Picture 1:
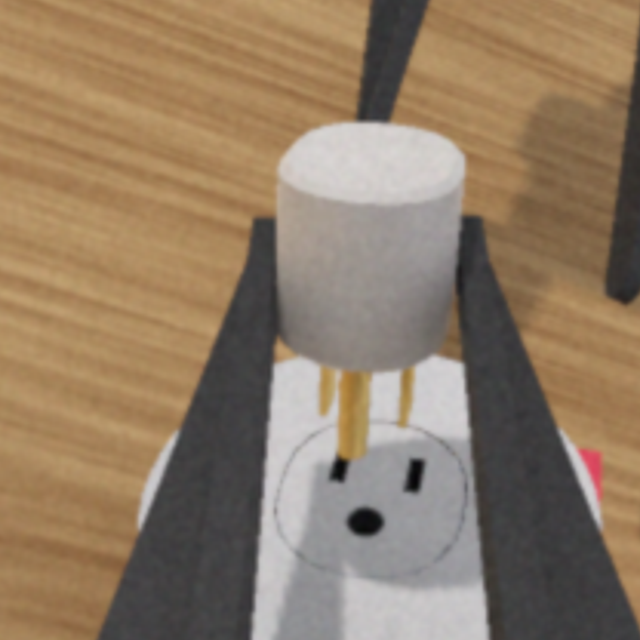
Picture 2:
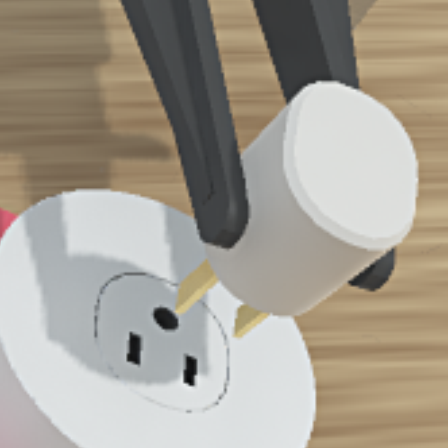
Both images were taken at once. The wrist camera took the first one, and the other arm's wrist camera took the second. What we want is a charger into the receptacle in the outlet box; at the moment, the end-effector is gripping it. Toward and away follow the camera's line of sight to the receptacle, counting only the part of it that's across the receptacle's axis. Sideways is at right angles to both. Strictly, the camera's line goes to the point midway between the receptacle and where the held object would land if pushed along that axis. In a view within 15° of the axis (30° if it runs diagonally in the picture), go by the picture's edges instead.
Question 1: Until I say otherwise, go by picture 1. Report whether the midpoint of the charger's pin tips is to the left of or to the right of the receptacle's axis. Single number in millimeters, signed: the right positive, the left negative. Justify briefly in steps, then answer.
Tip at (359, 431), receptacle at (372, 493)
Gap along the axis ≈ 16.0 mm
Pushed straight in, it lands at (359, 499)
Its miss has a component of 12.5 px to the left
Scale that way ≈ 6.08 px/mm
Offset = 12.5 / 6.08 = 2.1 mm
So: -2.1

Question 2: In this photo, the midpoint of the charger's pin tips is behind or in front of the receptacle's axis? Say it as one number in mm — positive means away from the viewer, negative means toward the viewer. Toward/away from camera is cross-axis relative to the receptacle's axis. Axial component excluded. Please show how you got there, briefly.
Picture 1: tip at (359, 431), receptacle at (372, 493)
Picture 2: tip at (212, 290), receptacle at (164, 340)
Let g be the gap along the axis, d the offset away from picture 1's camera, and s the offset to the right in picture 1
s ≈ -2.1 mm
In picture 1 it looks 9.4 mm out along the axis: 0.65 g + 0.76 d + 0.01 s = 9.4
In picture 2 it looks 13.3 mm out along the axis: 0.74 g - 0.54 d - 0.41 s = 13.3
Solving: g = 15.9 mm, d = -1.2 mm
So: -1.2

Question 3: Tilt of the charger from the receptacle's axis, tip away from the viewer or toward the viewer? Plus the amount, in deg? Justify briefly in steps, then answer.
Tip at (359, 431)
30 mm back along its center line: (368, 257)
If it were straight, that would be at (359, 280)
The difference has a component of 26.7 px away from the viewer
At about 4.34 px/mm, that's 26.7 / 4.34 = 6.2 mm
Its rear end leans asin(6.2 / 30) = 12° that way, so its tip points toward the viewer
So: toward, 12°

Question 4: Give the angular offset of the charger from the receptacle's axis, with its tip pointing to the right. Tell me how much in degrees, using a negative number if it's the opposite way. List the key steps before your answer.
Tip at (359, 431)
30 mm back along its center line: (368, 257)
If it were straight, that would be at (359, 280)
The difference has a component of 9.3 px to the right
At about 7.02 px/mm, that's 9.3 / 7.02 = 1.3 mm
Its rear end leans asin(1.3 / 30) = 2° that way, so its tip points to the left
So: -2

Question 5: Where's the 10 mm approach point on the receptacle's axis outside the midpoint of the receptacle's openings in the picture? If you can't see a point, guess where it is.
(372, 451)

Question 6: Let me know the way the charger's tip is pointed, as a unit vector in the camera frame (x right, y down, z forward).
[-0.05, 0.92, 0.40]

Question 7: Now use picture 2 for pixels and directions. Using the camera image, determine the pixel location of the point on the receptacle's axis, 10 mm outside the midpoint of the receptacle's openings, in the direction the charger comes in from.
(188, 311)

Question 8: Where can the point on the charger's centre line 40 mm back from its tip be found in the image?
(335, 180)

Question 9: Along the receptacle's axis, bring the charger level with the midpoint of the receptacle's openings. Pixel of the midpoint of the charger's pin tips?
(172, 337)
